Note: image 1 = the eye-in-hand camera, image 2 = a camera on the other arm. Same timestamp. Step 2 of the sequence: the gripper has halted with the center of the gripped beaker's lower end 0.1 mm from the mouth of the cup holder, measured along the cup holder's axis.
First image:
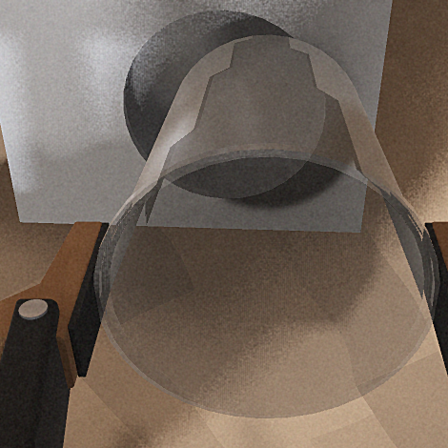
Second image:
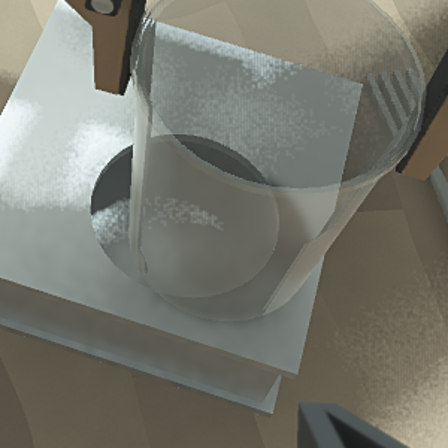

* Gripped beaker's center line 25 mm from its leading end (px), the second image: (238, 186)
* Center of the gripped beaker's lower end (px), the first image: (266, 129)
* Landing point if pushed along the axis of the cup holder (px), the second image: (220, 236)
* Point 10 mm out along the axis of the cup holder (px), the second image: (191, 191)
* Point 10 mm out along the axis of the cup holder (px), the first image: (222, 129)
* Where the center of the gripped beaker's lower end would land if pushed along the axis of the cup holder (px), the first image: (266, 129)
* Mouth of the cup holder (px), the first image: (224, 112)
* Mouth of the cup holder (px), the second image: (185, 211)
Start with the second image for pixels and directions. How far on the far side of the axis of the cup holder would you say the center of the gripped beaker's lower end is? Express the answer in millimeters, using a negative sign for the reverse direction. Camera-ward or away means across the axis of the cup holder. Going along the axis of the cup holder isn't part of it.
-4.4
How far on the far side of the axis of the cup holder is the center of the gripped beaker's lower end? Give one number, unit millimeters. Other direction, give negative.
-4.4
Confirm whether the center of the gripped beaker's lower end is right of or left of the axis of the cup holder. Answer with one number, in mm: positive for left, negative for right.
-11.2
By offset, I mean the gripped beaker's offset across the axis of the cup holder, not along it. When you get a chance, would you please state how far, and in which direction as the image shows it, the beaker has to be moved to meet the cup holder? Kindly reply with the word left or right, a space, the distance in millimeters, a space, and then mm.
left 11.2 mm
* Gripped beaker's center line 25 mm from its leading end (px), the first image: (266, 176)
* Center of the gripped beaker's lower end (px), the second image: (220, 236)
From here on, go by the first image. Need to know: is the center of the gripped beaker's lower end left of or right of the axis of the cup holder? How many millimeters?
11.3 mm right
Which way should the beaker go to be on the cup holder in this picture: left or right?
left
